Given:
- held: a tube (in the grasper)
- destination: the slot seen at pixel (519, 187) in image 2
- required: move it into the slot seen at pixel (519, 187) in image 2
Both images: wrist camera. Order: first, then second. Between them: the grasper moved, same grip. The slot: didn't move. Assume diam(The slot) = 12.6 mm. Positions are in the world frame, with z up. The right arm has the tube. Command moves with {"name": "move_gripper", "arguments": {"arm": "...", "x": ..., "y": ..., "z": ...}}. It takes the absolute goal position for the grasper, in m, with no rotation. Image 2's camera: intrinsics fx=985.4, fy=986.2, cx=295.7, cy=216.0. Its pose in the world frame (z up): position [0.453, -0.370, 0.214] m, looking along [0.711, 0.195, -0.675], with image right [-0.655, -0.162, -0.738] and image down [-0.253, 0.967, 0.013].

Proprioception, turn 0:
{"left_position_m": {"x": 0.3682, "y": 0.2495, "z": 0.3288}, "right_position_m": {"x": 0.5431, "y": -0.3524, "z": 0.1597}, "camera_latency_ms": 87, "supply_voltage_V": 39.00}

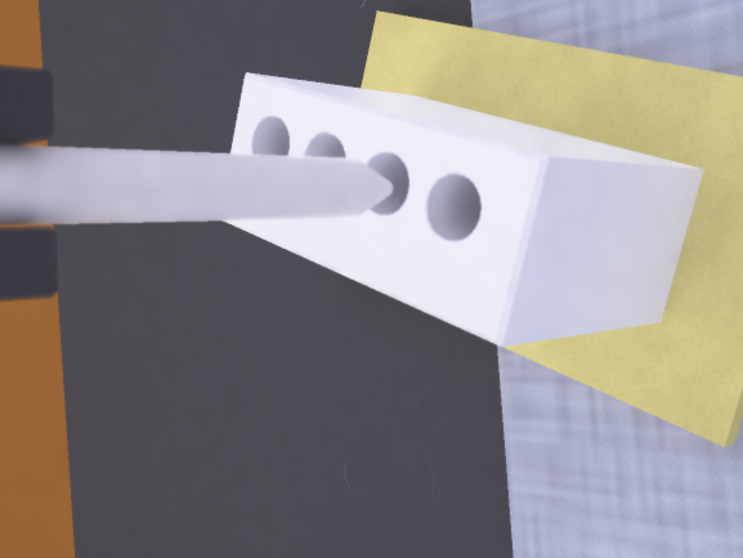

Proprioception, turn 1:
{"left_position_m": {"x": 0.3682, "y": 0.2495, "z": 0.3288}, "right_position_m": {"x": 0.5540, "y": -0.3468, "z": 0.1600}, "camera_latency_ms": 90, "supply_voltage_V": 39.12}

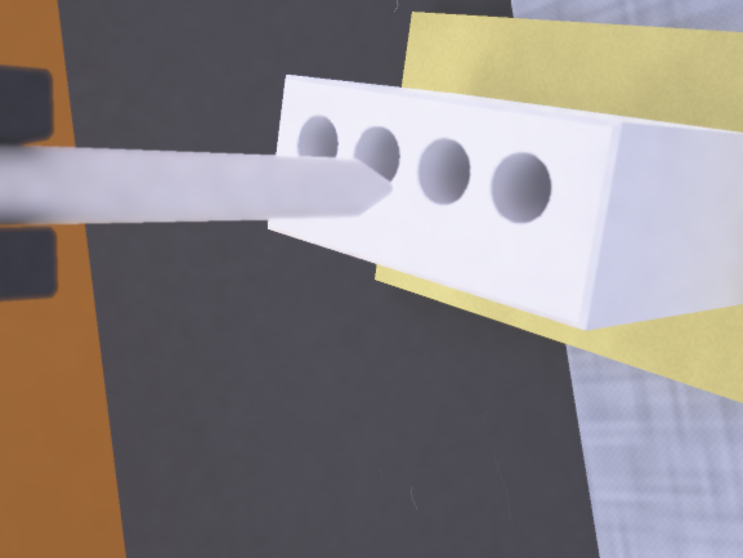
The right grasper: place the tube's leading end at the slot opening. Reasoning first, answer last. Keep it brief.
Now at {"x": 0.5540, "y": -0.3468, "z": 0.1600}
Move by {"x": -0.0026, "y": -0.0009, "z": -0.0314}
x: 0.5540 - 0.0026 = 0.5514
y: -0.3468 - 0.0009 = -0.3477
z: 0.1600 - 0.0314 = 0.1286
Answer: {"name": "move_gripper", "arguments": {"arm": "right", "x": 0.5514, "y": -0.3477, "z": 0.1286}}
